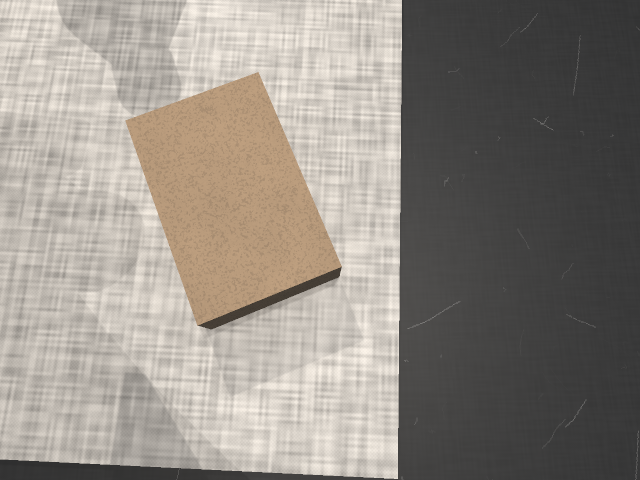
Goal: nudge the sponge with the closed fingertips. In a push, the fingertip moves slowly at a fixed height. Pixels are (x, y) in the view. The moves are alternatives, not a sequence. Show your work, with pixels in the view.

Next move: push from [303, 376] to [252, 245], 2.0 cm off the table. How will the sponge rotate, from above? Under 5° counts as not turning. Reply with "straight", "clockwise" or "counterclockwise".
Center of mass: [234, 200]
The line of the push goes through the center of mass.
That leaves almost no lever to turn it.
Answer: straight

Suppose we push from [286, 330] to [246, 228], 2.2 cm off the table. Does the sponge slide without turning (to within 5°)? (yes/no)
Center of mass: [234, 200]
Looking along the push, its line passes 0.1 cm right of the center of mass.
That leaves almost no lever to turn it.
Answer: yes
